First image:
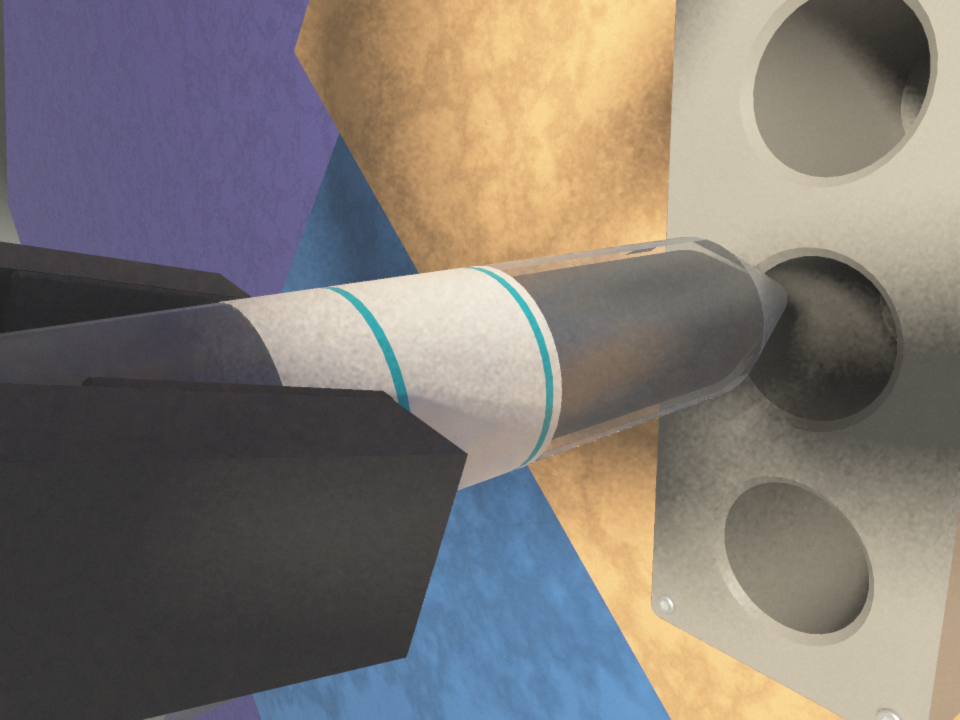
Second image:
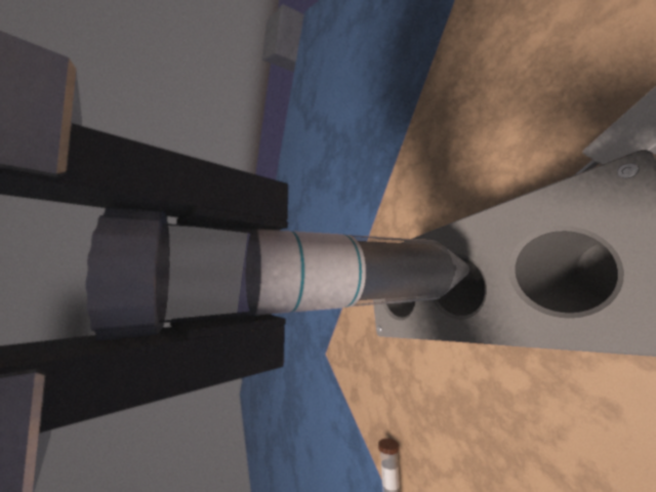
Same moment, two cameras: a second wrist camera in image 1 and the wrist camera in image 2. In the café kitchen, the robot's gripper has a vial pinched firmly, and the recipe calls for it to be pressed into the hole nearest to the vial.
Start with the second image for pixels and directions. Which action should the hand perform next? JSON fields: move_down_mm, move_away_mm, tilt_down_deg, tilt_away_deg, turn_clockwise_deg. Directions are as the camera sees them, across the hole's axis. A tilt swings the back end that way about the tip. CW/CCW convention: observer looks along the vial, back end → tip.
{"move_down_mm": 8.4, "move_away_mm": 5.7, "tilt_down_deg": -1, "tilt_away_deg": -1, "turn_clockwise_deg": 0}
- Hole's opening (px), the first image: (805, 341)
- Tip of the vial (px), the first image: (770, 298)
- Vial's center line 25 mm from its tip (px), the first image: (687, 319)
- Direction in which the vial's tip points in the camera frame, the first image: [0.78, -0.18, 0.60]
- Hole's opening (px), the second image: (454, 285)
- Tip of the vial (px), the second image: (463, 269)
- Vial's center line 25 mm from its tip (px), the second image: (427, 269)
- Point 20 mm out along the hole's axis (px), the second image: (426, 287)
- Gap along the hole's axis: 0.2 mm
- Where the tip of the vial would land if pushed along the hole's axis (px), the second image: (463, 269)
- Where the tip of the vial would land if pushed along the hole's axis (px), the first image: (770, 298)

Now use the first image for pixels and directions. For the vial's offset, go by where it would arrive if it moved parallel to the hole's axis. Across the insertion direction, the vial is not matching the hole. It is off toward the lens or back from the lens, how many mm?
Back from the lens, 4.5 mm.

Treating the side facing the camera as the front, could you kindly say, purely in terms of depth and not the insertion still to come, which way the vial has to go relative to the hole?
Toward the front

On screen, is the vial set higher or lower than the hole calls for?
higher

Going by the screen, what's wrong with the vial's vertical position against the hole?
It's high
